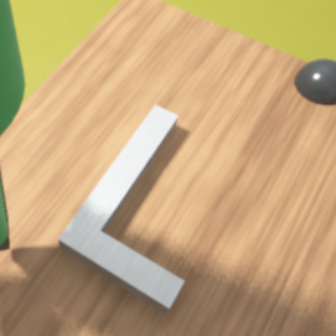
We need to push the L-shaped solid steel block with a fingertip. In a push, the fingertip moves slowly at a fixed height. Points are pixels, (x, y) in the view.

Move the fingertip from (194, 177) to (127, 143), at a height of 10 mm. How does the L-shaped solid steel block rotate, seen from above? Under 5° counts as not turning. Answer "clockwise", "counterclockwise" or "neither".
counterclockwise
